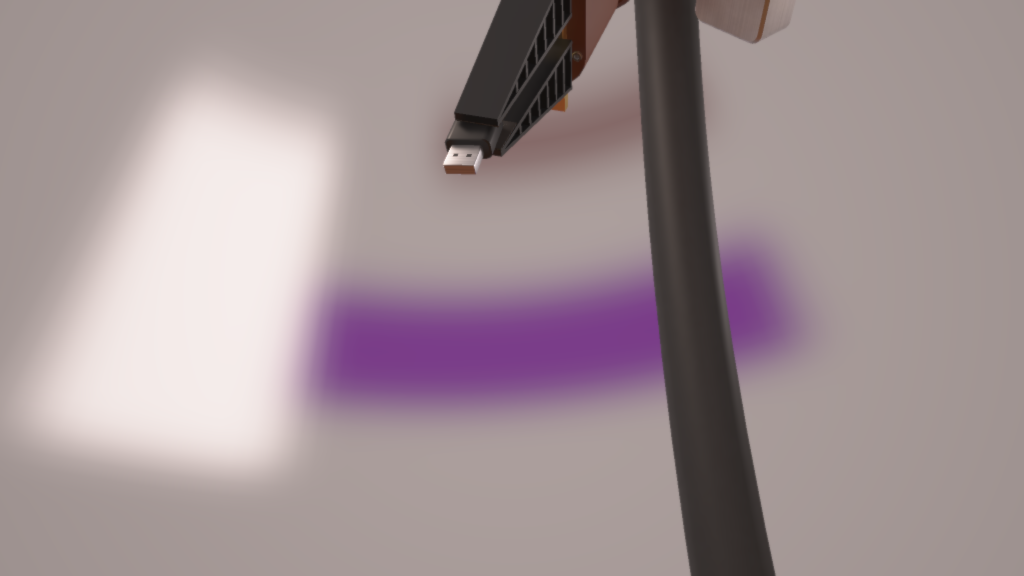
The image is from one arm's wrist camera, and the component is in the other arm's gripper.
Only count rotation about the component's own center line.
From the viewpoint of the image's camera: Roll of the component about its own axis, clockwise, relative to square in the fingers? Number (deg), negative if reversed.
-4
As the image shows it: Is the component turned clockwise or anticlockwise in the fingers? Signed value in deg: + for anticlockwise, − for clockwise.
4
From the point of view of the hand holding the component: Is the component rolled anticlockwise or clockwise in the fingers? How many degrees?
Clockwise, 4°
